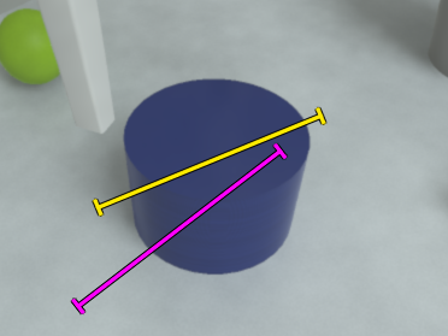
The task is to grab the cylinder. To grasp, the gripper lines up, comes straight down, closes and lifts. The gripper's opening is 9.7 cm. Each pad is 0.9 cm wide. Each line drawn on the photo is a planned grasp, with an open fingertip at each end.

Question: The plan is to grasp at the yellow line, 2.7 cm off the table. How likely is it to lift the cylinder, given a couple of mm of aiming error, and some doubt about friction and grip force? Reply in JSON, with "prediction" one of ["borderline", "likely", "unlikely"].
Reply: {"prediction": "likely"}
